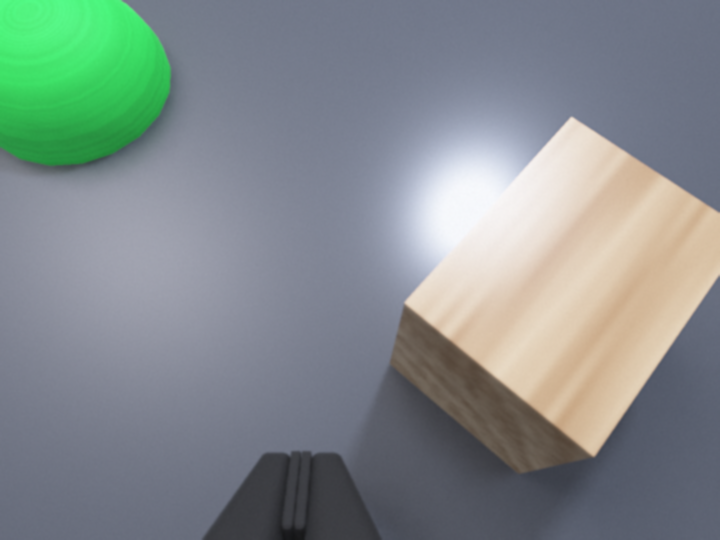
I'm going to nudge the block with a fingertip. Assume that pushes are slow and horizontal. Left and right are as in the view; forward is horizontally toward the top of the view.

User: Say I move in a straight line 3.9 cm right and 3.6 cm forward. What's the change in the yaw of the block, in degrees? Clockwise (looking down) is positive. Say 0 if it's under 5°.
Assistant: 12
